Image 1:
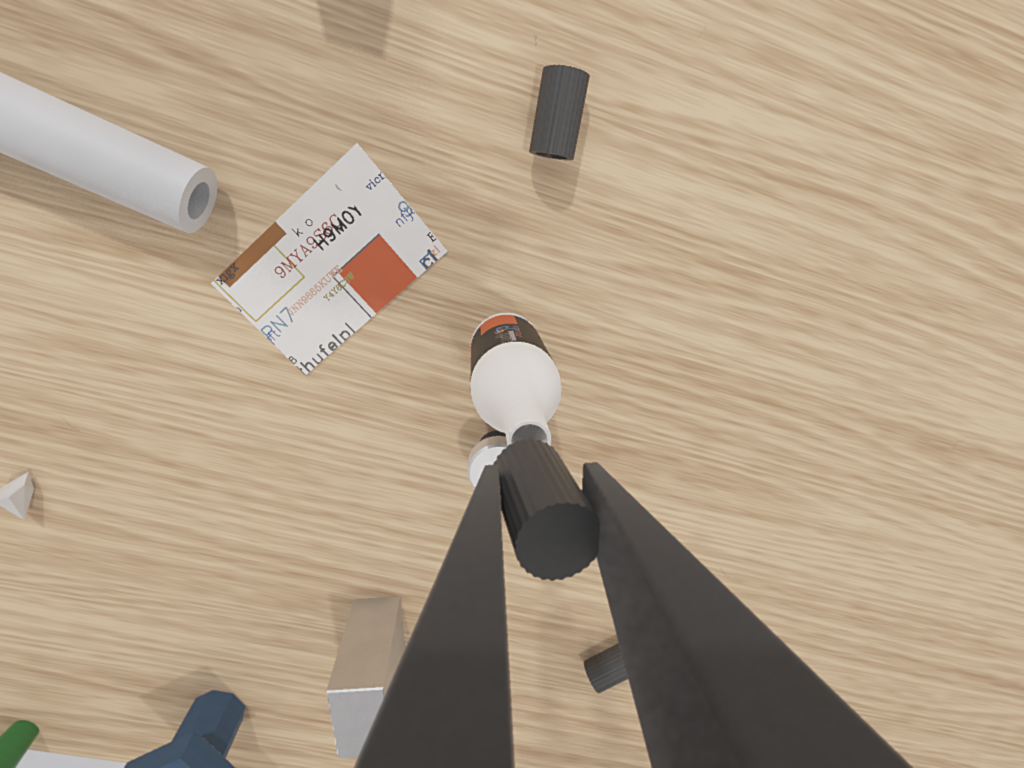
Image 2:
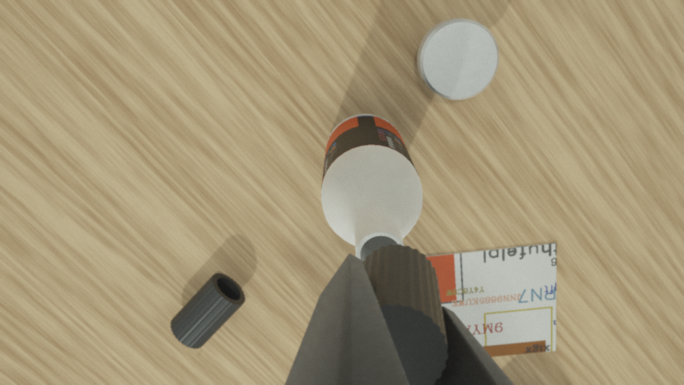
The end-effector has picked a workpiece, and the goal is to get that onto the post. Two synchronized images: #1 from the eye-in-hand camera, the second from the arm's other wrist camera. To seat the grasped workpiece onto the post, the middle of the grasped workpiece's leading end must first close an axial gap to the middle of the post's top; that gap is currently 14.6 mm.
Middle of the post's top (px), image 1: (529, 440)
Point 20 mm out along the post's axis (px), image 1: (538, 477)
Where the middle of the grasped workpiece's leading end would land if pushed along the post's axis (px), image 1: (521, 445)
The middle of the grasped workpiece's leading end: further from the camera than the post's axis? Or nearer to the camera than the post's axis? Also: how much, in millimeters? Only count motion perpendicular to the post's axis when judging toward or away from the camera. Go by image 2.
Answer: Further, 0.5 mm
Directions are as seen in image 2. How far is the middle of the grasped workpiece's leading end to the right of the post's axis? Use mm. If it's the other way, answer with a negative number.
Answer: 2.5
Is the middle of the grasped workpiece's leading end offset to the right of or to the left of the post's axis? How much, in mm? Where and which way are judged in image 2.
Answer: Right, 2.5 mm
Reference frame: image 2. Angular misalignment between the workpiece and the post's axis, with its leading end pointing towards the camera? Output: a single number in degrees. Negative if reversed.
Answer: -4
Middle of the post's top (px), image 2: (380, 254)
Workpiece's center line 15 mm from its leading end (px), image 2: (395, 314)
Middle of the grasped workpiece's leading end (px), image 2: (396, 282)
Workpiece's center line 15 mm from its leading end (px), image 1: (542, 504)
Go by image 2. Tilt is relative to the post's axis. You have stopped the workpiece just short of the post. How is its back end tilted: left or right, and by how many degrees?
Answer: Left, 5°
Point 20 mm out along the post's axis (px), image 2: (386, 294)
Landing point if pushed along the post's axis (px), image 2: (391, 254)
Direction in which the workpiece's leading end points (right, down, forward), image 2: [0.10, -0.26, 0.96]
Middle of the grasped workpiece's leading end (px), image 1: (526, 471)
